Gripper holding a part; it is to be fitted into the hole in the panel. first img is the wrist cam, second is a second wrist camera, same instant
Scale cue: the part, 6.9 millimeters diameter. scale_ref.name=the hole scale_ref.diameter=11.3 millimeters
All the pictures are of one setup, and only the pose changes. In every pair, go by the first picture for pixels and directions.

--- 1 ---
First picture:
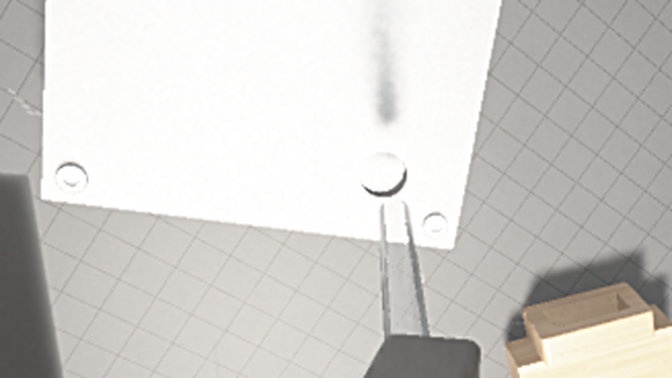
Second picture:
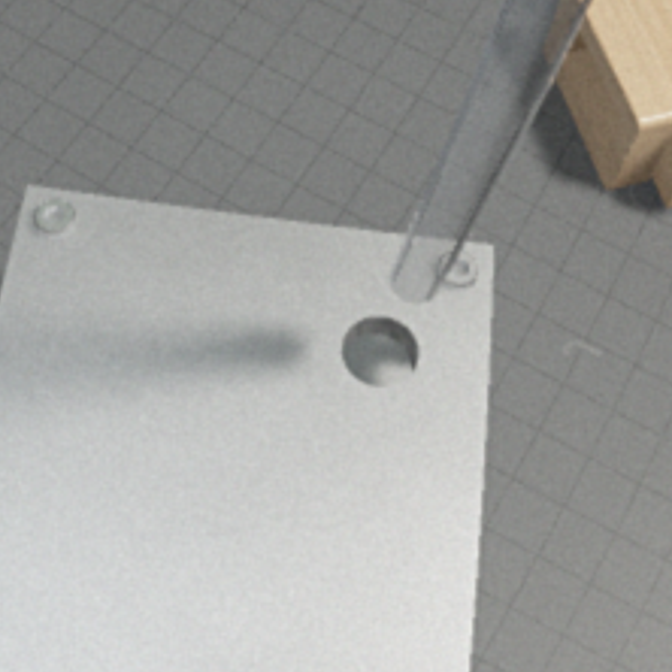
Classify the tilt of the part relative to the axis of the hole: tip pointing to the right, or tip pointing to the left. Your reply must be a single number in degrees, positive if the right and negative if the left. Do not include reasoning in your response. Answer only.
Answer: 6
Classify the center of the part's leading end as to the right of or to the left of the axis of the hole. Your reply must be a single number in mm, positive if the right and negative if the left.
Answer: -1.4

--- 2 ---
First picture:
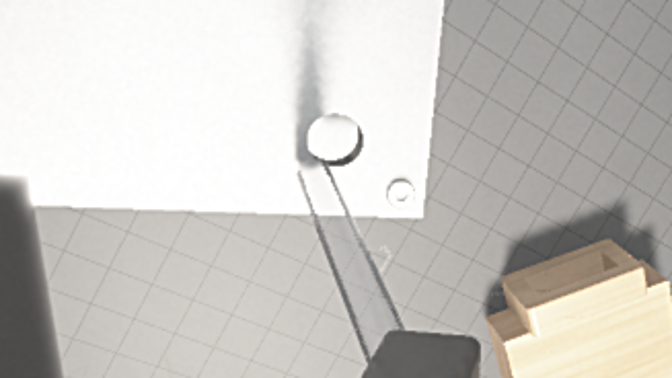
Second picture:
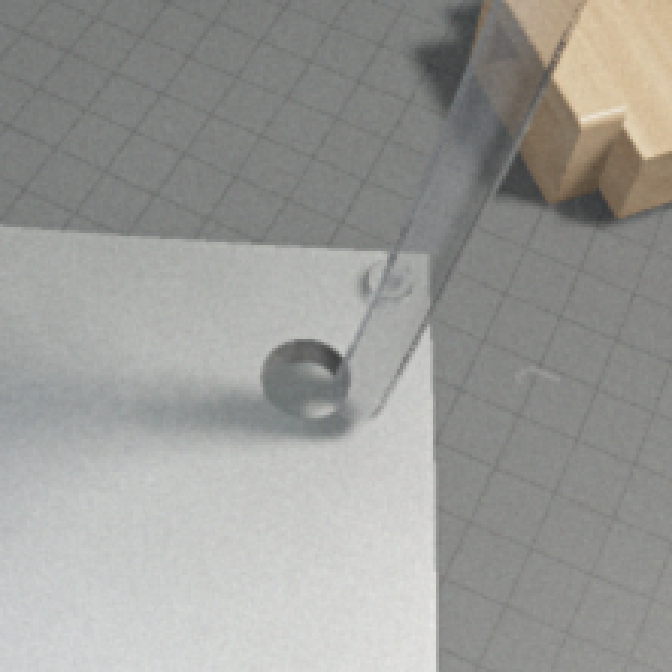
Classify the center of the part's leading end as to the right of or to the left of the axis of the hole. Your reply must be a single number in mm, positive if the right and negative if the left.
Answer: -5.9

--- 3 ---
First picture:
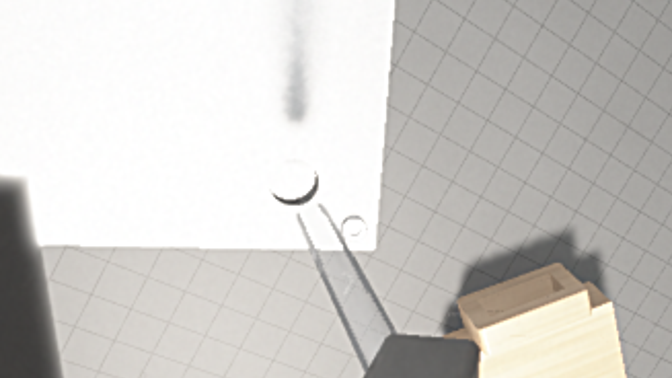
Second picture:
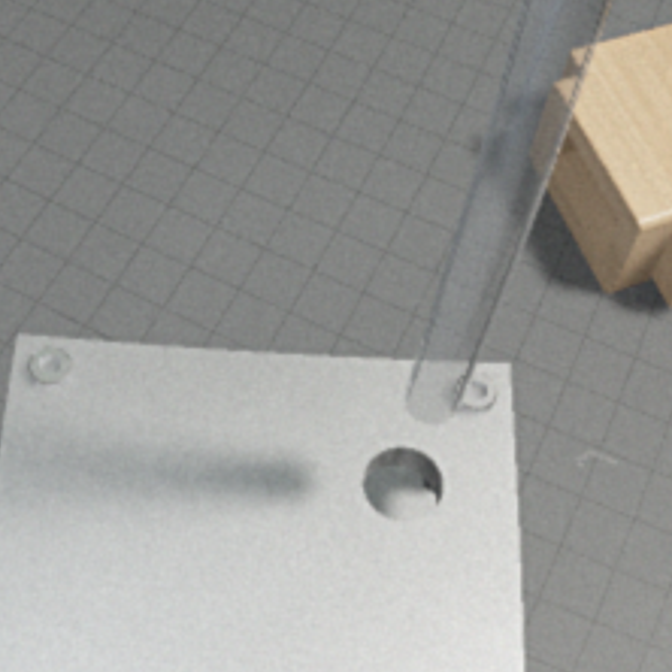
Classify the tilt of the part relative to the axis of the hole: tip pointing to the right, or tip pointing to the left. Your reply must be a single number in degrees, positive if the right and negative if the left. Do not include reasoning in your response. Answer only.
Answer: 0
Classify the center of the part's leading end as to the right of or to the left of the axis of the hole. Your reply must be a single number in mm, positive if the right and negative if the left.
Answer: 0.4
